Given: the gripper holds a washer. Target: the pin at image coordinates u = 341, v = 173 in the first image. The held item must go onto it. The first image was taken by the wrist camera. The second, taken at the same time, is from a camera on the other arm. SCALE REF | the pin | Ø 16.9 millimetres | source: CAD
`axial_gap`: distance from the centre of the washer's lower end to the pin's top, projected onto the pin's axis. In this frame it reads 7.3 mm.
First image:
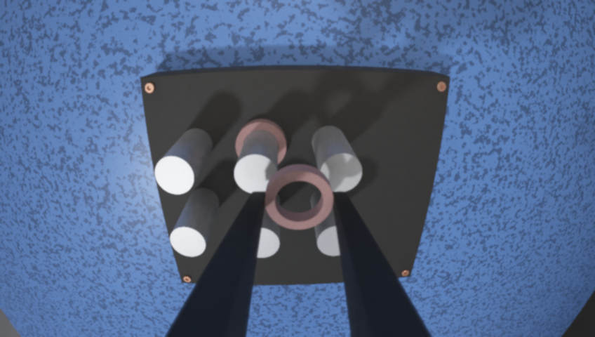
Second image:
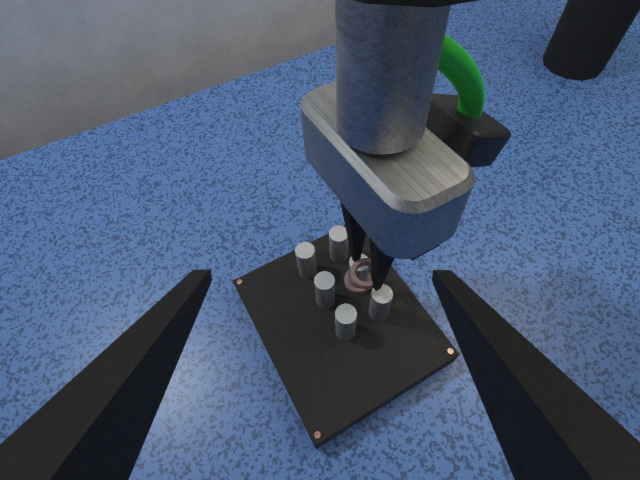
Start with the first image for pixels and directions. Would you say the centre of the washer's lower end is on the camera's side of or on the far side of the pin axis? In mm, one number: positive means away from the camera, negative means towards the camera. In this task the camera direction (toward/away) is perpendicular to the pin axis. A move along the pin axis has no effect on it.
0.3
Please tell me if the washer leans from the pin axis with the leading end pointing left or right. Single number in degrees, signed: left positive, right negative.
-0.5
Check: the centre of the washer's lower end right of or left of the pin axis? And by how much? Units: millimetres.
left, 17.8 mm
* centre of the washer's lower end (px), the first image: [298, 193]
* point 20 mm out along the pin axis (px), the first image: [351, 198]
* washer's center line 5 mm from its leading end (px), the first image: [299, 200]
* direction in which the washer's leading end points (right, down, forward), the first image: [-0.04, -0.44, 0.90]
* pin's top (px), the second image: [382, 293]
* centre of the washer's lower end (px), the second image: [365, 275]
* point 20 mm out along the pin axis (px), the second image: [384, 282]
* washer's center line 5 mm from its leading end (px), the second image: [366, 272]
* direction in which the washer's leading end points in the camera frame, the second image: [0.07, 0.53, 0.84]
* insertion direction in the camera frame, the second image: [0.04, 0.55, 0.84]
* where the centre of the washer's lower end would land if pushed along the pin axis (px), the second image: [365, 279]
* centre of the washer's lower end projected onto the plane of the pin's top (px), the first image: [297, 184]
